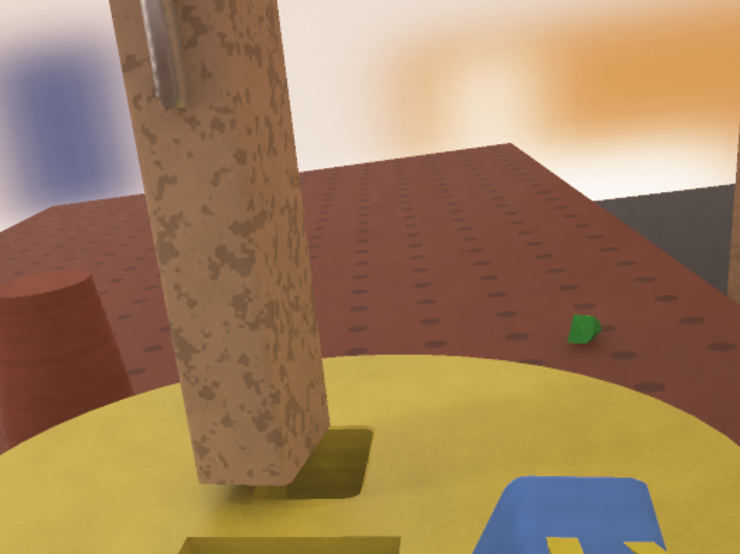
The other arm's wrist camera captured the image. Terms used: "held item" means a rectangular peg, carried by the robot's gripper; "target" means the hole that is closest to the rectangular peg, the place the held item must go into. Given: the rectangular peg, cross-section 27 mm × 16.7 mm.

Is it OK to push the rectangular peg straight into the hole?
No. Roll the rectangular peg 7° counterclockwise, as seen from its top. Shift the rectangular peg 8.4 mm right and 3.0 mm away from the camera. Then push it straight in.
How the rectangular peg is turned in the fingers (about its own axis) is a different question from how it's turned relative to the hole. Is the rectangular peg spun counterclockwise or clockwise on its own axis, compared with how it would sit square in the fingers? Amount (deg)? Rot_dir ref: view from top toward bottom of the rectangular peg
0°
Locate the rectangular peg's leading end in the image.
(267, 451)
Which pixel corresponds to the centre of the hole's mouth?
(315, 459)
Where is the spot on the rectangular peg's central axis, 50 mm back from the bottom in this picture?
(222, 161)
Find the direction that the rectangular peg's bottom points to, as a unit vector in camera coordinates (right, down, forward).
[0.16, 0.92, 0.35]
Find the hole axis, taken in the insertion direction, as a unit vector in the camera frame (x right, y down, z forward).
[0.15, 0.91, 0.37]
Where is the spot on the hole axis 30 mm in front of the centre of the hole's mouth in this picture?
(296, 300)
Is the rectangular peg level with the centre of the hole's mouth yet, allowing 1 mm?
no
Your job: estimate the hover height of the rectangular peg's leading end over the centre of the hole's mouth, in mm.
4.3 mm
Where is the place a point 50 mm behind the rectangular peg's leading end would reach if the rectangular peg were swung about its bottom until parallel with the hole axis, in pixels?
(225, 161)
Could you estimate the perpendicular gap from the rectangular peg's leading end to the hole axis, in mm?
8.9 mm
